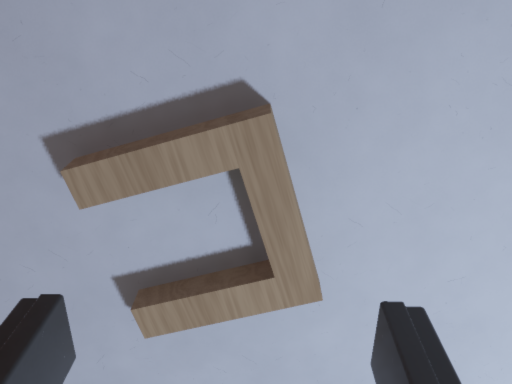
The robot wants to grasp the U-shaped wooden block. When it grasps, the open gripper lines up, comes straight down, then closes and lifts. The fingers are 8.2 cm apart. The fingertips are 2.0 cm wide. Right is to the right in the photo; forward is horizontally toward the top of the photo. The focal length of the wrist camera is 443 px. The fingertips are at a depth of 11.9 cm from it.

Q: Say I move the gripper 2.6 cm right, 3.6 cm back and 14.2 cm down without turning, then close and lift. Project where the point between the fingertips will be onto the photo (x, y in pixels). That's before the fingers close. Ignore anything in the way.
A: (289, 209)

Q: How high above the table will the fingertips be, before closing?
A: 1.3 cm

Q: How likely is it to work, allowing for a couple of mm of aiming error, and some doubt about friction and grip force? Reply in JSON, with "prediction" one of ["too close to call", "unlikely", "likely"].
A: {"prediction": "likely"}

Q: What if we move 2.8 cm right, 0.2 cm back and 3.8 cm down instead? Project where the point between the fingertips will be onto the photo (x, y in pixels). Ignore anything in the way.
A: (311, 260)

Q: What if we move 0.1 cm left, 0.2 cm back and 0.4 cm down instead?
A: (218, 326)

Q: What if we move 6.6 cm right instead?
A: (470, 333)

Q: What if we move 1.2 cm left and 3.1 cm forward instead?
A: (167, 228)
